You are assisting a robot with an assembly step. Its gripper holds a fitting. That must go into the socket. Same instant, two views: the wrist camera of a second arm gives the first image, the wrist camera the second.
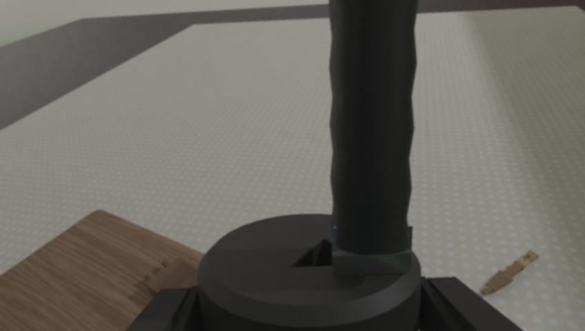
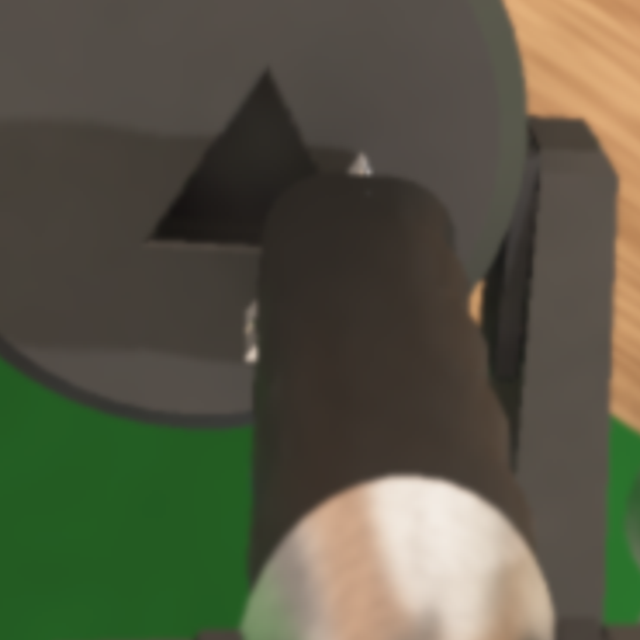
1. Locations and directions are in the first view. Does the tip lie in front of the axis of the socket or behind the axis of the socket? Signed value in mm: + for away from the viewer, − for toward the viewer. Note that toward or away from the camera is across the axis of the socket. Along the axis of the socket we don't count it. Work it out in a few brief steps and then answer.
The first view: tip at (367, 264), socket at (328, 254)
The second view: tip at (350, 261), socket at (258, 190)
Let g be the gap along the axis, d the offset away from the first view's camera, and s the offset to the right in the first view
s ≈ 7.5 mm
In the first view it looks -1.6 mm out along the axis: 0.89 g + 0.45 d - 0.02 s = -1.6
In the second view it looks 4.8 mm out along the axis: 0.31 g - 0.93 d + 0.18 s = 4.8
Solving: g = 0.2 mm, d = -3.6 mm
Answer: -3.6
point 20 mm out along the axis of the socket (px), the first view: (327, 157)
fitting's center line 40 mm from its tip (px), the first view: (370, 42)
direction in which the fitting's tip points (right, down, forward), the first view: [0.03, 0.97, 0.22]
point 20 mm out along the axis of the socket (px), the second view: (255, 296)
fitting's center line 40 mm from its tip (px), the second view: (381, 543)
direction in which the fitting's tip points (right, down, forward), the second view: [-0.02, -0.25, 0.97]
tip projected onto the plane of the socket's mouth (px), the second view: (350, 260)
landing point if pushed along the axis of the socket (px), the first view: (367, 264)
